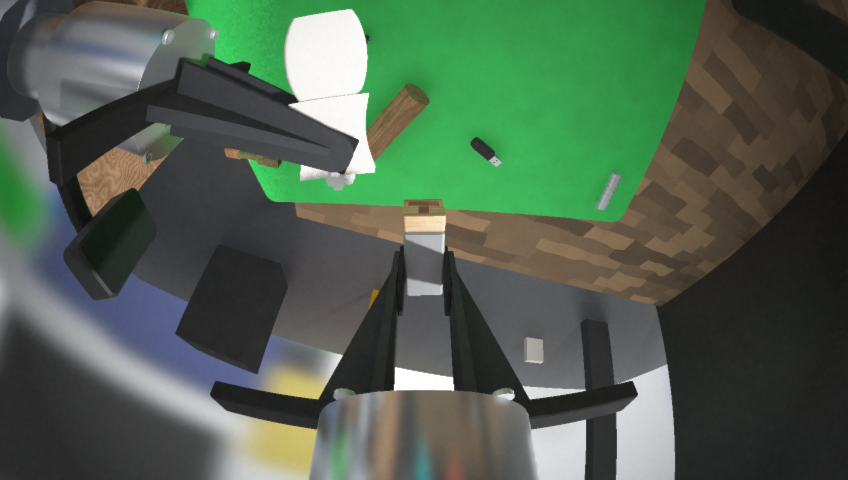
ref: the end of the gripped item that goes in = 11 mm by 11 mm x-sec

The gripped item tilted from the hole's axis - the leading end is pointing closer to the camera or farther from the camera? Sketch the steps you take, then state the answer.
If it were straight, the gripped item would be seen about 70° from end-on
It's seen about 73° from end-on
Its back end leans 73 - 70 = 3° farther from the camera, so its leading end points closer to the camera
Final answer: Closer
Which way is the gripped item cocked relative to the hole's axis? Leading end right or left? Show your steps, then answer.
Leading end at [340, 186]
50 mm back along its center line: [325, 53]
If it were straight, that would be at [329, 51]
The difference has a component of 4.8 px left
At about 2.88 px/mm, that's 4.8 / 2.88 = 1.7 mm
Its back end leans asin(1.7 / 50) = 2° that way, so its leading end points right
Final answer: Right
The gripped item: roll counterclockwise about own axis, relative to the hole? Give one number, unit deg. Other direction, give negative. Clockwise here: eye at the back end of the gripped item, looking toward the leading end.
6
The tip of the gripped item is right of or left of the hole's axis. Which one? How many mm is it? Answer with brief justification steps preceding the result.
Leading end at [340, 186], hole at [423, 207]
Gap along the axis ≈ 9.4 mm
Pushed straight in, it lands at [342, 208]
Its miss has a component of 81.3 px left
Scale that way ≈ 2.59 px/mm
Offset = 81.3 / 2.59 = 31.4 mm
Final answer: 31.4 mm left
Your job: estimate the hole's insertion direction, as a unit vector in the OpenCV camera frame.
[0.00, 0.86, 0.51]
